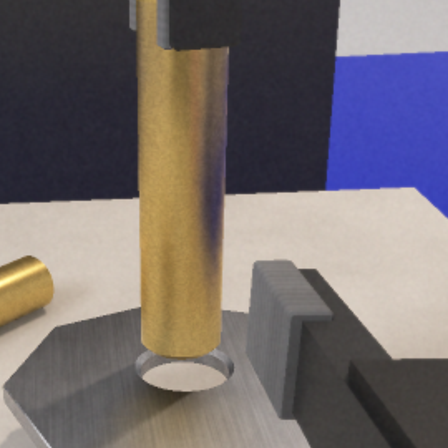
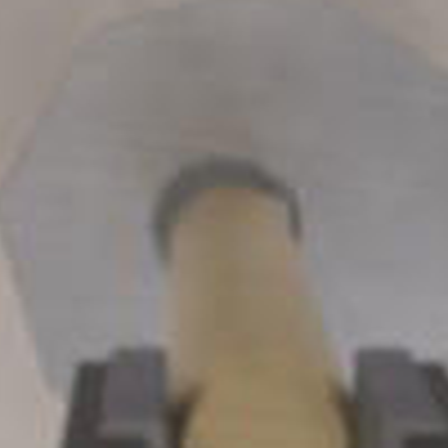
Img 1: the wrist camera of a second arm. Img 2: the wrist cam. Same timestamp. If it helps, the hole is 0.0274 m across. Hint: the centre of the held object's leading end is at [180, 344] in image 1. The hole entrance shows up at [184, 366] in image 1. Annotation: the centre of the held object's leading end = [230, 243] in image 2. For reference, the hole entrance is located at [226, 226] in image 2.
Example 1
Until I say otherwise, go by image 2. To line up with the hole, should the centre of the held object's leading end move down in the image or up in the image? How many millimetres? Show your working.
Tip at [230, 243], hole at [226, 226]
Gap along the axis ≈ 8.2 mm
Pushed straight in, it lands at [229, 233]
Its miss has a component of 6.4 px down in the image
Scale that way ≈ 4.76 px/mm
Offset = 6.4 / 4.76 = 1.3 mm
Final answer: 1.3 mm up
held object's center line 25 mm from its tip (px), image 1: [181, 268]
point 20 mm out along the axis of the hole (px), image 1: [184, 308]
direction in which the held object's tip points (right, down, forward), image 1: [0.06, 0.91, 0.42]
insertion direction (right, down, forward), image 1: [0.05, 0.91, 0.42]
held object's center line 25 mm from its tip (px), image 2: [236, 277]
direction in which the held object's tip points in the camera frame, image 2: [0.00, -0.36, 0.93]
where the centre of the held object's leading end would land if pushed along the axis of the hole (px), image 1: [180, 367]
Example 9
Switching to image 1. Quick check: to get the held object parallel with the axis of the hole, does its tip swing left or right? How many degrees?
0 deg
